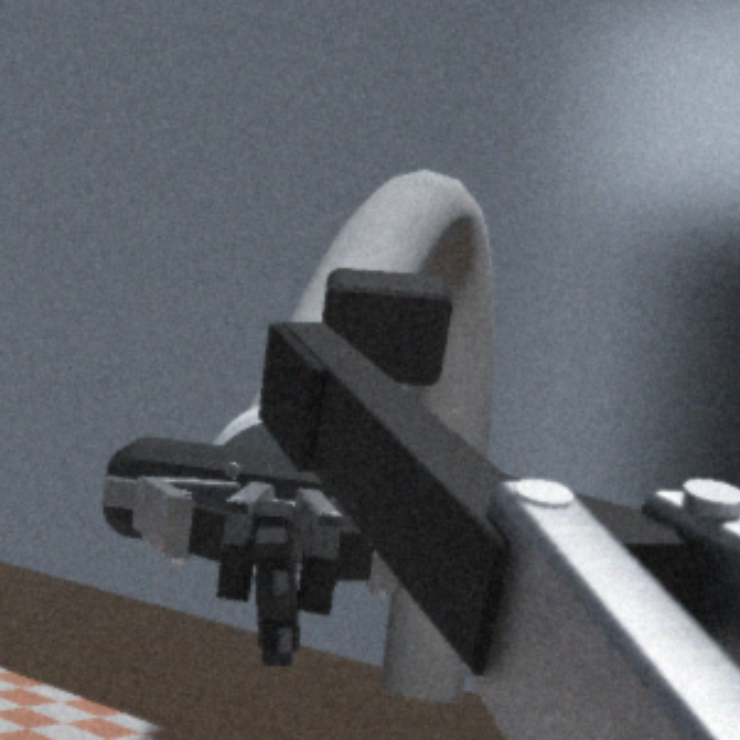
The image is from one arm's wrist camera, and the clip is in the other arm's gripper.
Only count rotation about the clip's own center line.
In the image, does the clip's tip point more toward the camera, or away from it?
Toward

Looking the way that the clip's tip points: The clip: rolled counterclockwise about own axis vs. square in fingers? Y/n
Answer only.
No
